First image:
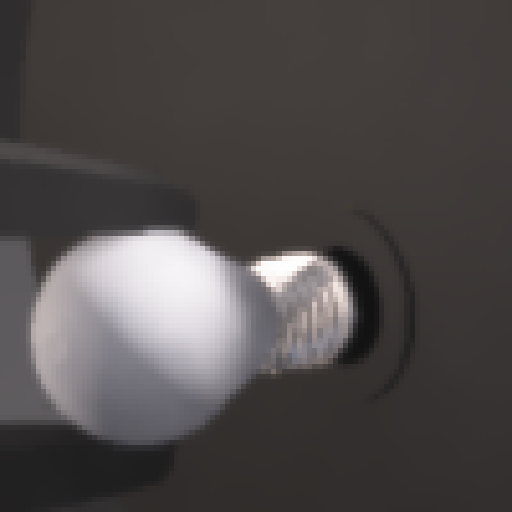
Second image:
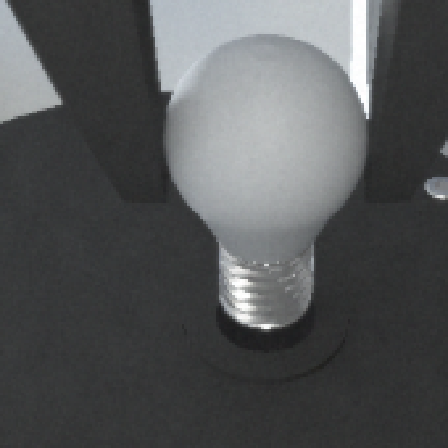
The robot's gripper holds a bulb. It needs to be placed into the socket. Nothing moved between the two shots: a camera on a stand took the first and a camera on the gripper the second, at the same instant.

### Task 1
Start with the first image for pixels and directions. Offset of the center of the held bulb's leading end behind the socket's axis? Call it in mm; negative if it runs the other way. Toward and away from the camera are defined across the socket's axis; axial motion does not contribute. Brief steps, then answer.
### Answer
The first image: leading end at (321, 309), socket at (341, 305)
The second image: leading end at (266, 297), socket at (265, 314)
Let g be the gap along the axis, d the offset away from the first image's camera, and s the offset downward in the first image
s ≈ 0.0 mm
In the first image it looks 2.3 mm out along the axis: 0.75 g + 0.66 d = 2.3
In the second image it looks 2.1 mm out along the axis: 0.68 g - 0.69 d + 0.25 s = 2.1
Solving: g = 3.1 mm, d = 0.0 mm
Answer: 0.0
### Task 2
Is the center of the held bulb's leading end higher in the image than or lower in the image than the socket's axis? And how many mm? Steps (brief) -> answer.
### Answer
Leading end at (321, 309), socket at (341, 305)
Gap along the axis ≈ 3.1 mm
Pushed straight in, it lands at (342, 306)
Its miss has a component of 0.4 px toward the bottom of the picture
Scale that way ≈ 9.17 px/mm
Offset = 0.4 / 9.17 = 0.0 mm
Answer: 0.0 mm
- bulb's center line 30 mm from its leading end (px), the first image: (112, 339)
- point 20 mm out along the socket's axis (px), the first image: (204, 325)
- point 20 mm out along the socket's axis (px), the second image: (266, 199)
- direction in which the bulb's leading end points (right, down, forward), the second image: [0.00, 0.75, 0.66]
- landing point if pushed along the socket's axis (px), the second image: (266, 314)
